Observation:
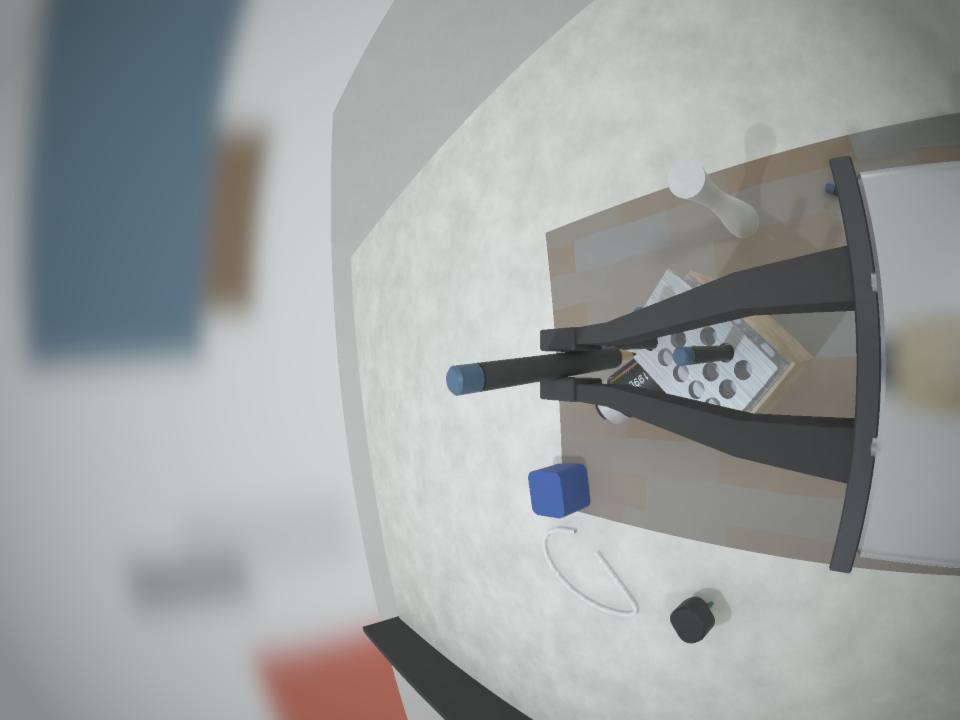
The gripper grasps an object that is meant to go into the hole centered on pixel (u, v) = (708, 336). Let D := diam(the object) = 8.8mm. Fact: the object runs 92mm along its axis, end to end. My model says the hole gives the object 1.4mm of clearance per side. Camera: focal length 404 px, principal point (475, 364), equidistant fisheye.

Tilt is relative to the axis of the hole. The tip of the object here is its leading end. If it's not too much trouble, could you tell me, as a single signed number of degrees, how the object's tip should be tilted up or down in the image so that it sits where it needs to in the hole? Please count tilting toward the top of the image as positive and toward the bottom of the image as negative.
-3°

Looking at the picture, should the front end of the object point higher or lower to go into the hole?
lower

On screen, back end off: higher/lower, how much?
Lower, 3°

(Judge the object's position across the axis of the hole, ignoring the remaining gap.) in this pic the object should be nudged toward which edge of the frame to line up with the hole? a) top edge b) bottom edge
a

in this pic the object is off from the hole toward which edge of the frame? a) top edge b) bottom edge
b

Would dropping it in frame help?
No

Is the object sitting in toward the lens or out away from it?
out

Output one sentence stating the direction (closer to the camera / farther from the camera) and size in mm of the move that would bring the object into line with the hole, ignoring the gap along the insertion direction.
Move it 1.4 mm closer to the camera.
